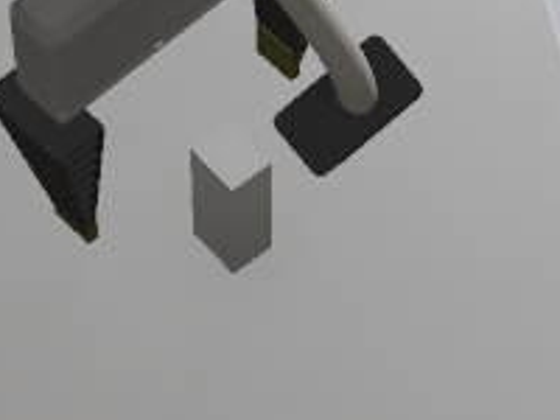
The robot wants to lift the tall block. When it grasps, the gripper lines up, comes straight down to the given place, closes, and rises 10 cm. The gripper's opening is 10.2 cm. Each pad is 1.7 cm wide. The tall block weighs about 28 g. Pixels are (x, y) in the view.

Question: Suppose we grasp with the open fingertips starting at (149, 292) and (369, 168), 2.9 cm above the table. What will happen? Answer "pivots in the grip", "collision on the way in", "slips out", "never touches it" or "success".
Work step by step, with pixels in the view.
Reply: Way in: clear.
The fingers overlap it by 3.5 cm from their tips.
Width at the pads: 1.9 cm
Once gripped, the pads press on it head-on.
Weight: about 28 g
Center of mass: (231, 198), 1.2 cm horizontally from the middle of where it's gripped
The pads can hold that.
Answer: success
